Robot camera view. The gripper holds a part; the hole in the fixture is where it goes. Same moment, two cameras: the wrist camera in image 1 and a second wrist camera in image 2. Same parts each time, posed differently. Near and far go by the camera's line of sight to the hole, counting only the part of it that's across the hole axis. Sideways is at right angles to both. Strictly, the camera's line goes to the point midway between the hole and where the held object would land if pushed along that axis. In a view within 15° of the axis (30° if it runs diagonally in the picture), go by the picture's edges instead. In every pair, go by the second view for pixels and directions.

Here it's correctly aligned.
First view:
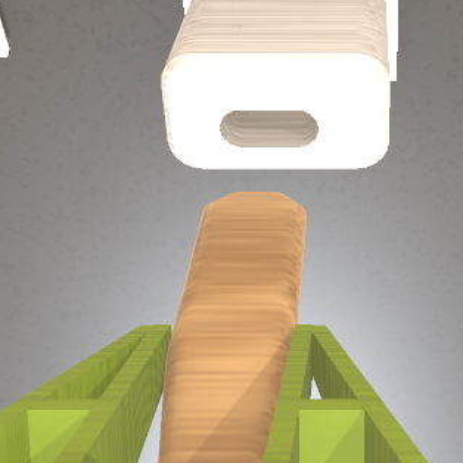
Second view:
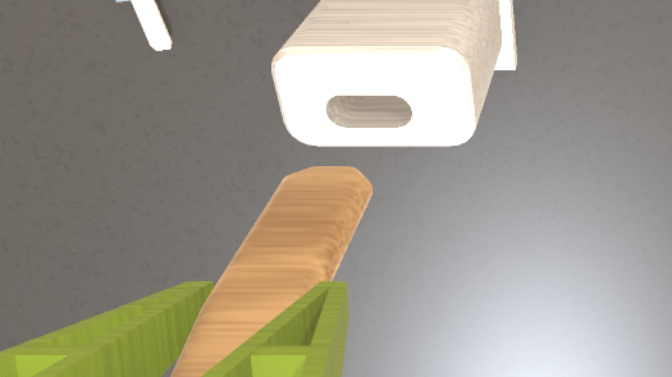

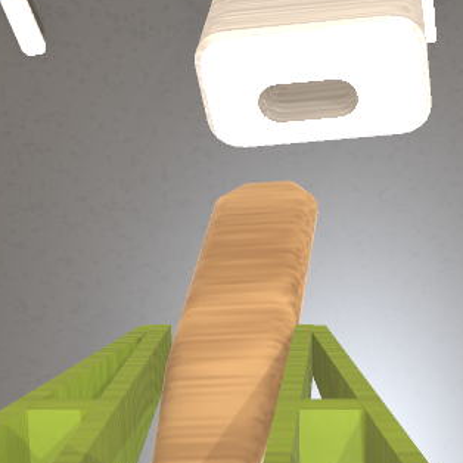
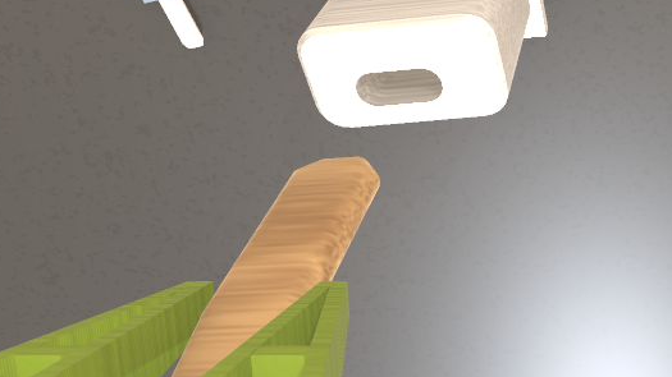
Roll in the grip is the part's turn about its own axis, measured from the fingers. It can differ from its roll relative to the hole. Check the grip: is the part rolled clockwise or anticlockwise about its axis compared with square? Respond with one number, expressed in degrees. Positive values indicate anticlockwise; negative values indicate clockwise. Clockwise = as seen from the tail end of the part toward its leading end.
7

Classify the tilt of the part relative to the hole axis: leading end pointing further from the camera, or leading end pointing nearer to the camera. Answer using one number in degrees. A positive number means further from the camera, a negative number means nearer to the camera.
-3

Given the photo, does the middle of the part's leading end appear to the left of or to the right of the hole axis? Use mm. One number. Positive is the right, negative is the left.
-2.6

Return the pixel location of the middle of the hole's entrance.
(399, 87)

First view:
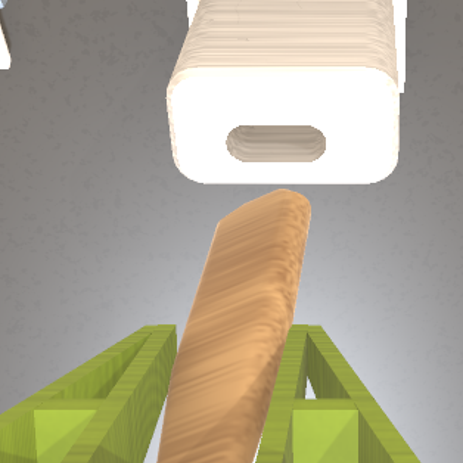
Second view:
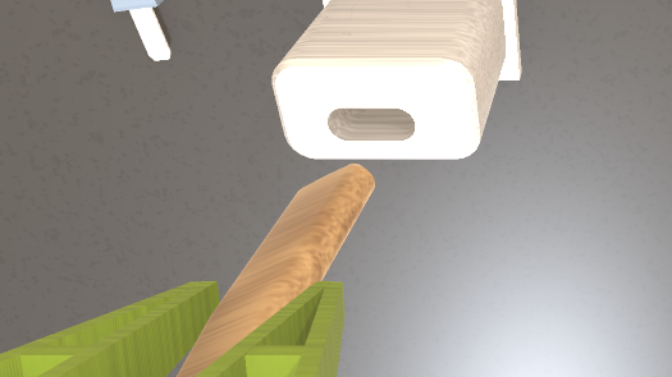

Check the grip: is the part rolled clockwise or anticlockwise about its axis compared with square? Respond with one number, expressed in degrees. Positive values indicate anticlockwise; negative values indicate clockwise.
28

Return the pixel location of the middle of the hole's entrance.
(371, 124)

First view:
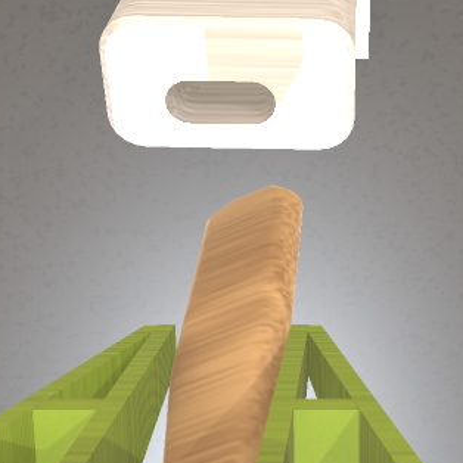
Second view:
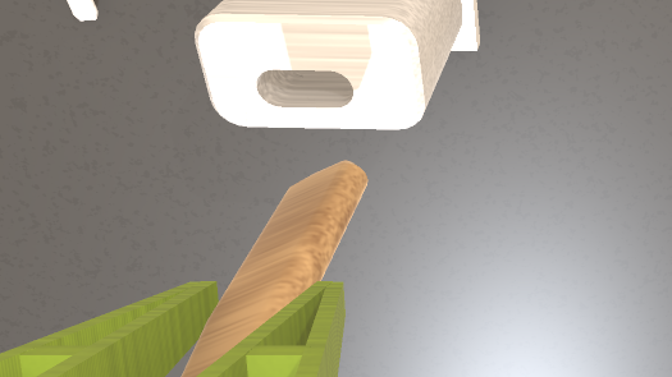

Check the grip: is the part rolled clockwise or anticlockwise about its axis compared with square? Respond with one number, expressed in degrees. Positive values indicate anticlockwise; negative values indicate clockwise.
26

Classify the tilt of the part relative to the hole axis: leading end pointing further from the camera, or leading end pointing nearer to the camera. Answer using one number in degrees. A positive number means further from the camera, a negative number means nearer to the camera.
0

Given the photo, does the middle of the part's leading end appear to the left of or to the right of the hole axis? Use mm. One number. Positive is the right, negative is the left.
12.1

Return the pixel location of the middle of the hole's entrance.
(305, 89)

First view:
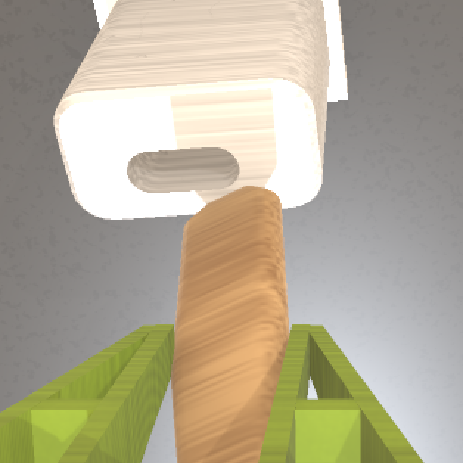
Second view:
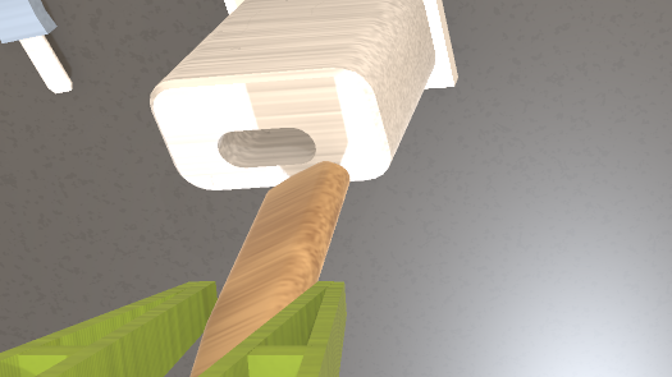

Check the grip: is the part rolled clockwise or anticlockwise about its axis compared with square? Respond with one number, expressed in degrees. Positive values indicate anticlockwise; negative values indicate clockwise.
25

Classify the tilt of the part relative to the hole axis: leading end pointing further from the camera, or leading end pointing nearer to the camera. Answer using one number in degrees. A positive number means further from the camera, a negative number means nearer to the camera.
4

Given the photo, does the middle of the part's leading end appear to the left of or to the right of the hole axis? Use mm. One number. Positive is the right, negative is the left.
9.2

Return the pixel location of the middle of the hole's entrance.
(266, 147)

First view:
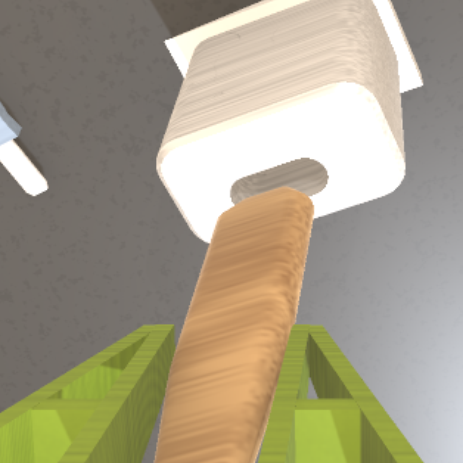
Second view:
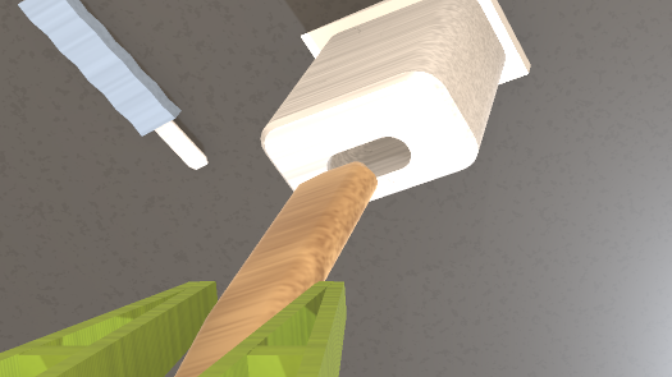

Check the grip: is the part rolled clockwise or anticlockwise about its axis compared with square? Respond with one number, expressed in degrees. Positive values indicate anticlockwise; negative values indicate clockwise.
23

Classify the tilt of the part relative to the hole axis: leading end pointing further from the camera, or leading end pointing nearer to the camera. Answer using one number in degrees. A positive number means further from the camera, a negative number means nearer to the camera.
-2

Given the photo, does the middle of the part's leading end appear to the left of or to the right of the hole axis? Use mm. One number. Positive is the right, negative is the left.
-2.8

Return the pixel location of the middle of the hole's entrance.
(368, 161)
